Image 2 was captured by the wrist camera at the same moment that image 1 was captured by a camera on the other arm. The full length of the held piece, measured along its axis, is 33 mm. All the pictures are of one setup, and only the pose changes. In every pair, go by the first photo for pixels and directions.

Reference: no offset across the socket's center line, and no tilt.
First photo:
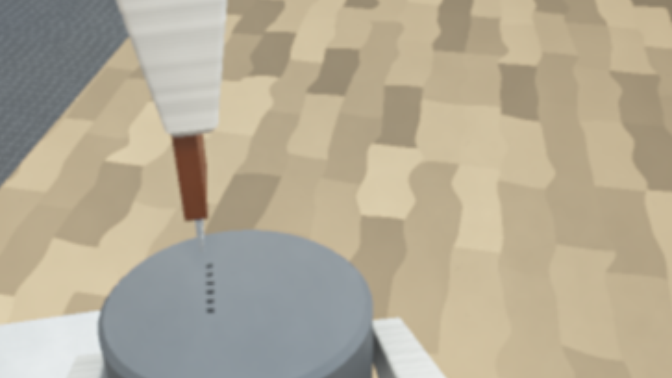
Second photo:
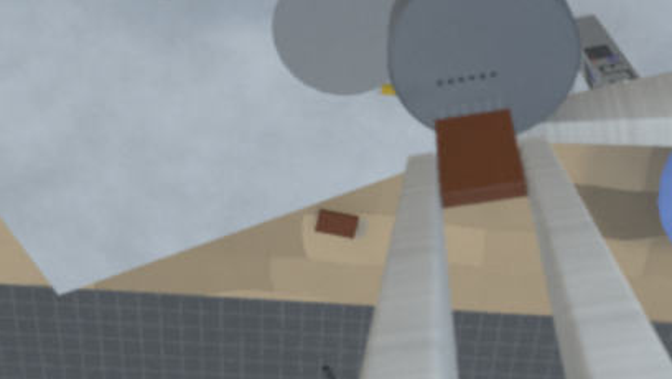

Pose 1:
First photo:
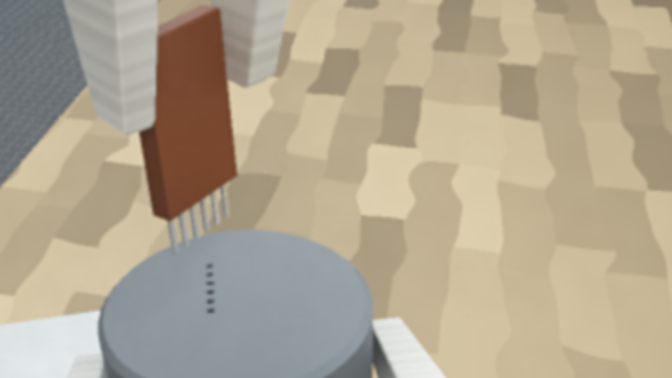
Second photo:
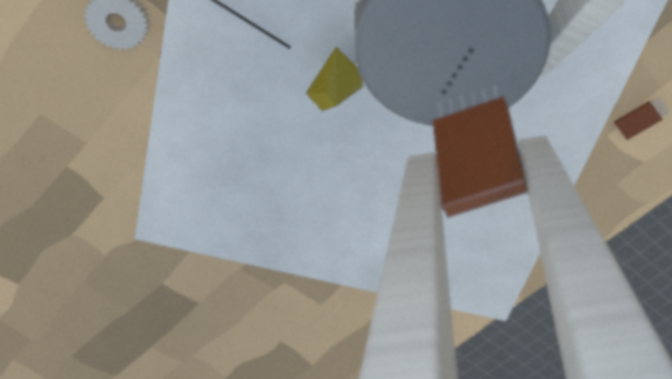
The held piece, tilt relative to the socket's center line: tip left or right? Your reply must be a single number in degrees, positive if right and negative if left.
0

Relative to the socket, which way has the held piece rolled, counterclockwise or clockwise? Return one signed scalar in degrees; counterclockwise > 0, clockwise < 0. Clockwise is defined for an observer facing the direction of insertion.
-40

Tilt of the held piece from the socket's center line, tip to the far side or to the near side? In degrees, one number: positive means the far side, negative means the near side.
-2
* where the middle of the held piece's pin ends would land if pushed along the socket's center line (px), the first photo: [210, 292]
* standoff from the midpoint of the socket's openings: 11.8 mm
